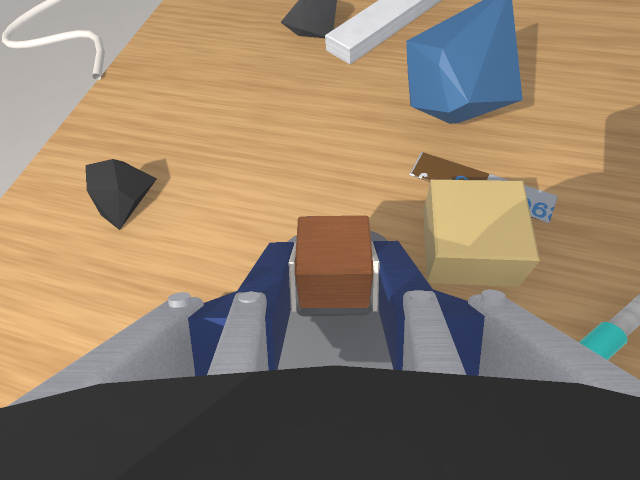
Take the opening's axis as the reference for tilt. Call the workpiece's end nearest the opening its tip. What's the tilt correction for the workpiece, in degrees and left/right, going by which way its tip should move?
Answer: 3° right

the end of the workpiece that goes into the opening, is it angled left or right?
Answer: left

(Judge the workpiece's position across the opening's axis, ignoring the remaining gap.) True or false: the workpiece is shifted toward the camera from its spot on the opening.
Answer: True
